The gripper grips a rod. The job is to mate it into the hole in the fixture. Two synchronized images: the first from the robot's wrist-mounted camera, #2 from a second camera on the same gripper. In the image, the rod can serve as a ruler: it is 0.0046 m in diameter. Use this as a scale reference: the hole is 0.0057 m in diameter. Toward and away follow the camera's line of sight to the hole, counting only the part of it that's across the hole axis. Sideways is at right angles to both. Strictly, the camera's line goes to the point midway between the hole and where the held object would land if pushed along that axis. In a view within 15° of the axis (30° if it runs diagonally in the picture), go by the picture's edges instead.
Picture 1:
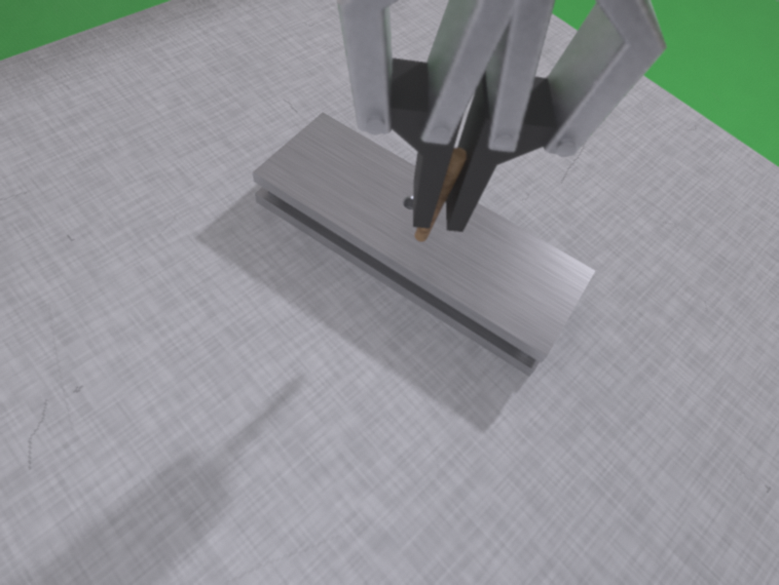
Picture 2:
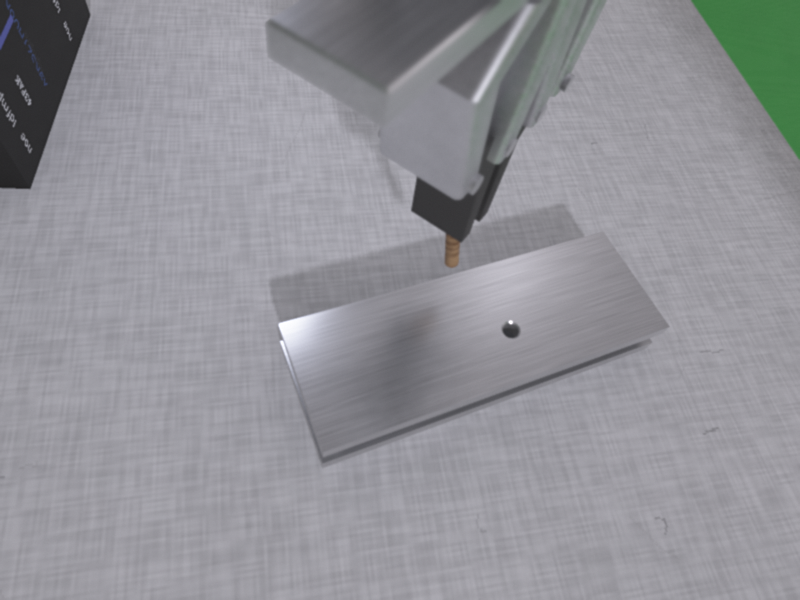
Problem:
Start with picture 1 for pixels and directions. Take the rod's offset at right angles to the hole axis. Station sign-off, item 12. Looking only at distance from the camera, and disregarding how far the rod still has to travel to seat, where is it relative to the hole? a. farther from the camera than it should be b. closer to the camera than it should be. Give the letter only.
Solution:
b
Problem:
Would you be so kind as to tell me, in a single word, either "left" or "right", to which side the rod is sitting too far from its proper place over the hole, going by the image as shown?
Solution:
right
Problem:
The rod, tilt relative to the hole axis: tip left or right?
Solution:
left
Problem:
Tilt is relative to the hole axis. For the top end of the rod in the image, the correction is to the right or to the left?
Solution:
left
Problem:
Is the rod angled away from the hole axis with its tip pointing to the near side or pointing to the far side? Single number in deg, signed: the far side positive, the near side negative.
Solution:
10
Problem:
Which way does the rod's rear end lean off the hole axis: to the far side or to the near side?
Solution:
near side
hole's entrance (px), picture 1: (410, 202)
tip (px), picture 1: (421, 235)
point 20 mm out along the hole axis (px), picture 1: (419, 166)
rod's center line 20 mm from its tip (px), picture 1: (434, 206)
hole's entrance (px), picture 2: (511, 329)
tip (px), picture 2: (451, 262)
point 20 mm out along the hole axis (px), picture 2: (529, 299)
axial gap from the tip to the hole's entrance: 15.7 mm
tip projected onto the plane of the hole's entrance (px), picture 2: (442, 288)
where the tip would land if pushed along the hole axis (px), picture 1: (413, 261)
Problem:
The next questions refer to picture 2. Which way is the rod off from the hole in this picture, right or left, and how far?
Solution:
Left, 27.2 mm
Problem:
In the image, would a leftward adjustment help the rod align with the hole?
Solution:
No
